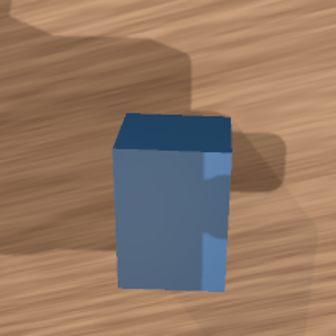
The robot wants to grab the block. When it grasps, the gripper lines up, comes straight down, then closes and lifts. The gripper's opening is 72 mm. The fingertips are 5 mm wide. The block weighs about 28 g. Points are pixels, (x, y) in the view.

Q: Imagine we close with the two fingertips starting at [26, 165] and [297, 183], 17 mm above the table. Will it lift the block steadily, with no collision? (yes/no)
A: yes
